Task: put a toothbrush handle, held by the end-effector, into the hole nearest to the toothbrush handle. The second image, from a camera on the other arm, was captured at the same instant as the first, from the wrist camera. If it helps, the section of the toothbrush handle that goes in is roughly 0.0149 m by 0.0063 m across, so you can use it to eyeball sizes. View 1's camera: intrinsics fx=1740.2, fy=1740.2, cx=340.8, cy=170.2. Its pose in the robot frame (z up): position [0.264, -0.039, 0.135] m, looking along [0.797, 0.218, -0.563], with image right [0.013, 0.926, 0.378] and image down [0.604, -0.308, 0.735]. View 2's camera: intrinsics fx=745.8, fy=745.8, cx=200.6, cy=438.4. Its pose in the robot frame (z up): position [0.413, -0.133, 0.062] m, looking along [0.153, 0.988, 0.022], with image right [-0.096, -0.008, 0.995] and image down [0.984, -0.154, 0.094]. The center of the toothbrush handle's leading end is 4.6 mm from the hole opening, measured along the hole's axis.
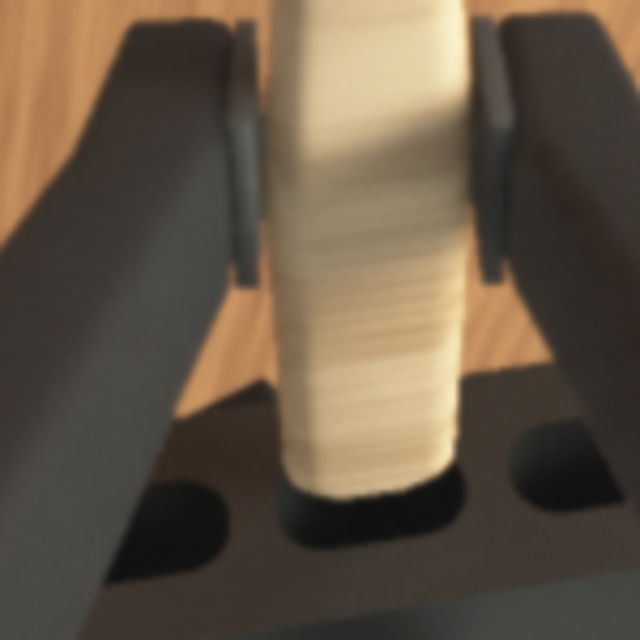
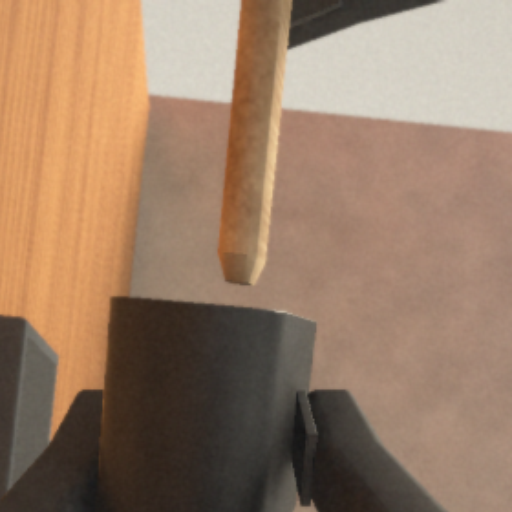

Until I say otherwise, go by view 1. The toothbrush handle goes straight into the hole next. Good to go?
Yes. It's lined up and straight, so push it straight in.

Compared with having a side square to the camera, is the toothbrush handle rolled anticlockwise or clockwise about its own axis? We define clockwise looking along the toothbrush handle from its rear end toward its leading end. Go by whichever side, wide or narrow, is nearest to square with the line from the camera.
Anticlockwise

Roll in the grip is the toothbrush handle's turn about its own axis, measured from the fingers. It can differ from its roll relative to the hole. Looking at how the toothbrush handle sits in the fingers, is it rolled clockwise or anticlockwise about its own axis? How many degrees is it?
Anticlockwise, 8°

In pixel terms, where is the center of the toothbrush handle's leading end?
(368, 474)

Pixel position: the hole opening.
(370, 496)

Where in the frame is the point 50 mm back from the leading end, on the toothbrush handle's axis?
(366, 125)

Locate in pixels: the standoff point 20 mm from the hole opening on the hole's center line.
(370, 386)

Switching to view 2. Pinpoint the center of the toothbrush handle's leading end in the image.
(239, 283)

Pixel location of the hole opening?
(236, 311)

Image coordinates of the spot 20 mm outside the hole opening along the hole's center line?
(249, 184)

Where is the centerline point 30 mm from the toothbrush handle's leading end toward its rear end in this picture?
(259, 86)

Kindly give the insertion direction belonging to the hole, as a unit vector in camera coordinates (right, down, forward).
[-0.09, 0.98, 0.15]

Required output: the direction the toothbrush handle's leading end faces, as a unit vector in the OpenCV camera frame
[-0.09, 0.98, 0.15]

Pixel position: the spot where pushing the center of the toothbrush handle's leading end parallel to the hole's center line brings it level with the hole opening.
(237, 311)

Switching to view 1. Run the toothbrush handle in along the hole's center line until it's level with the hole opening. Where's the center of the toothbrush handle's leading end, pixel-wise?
(368, 497)
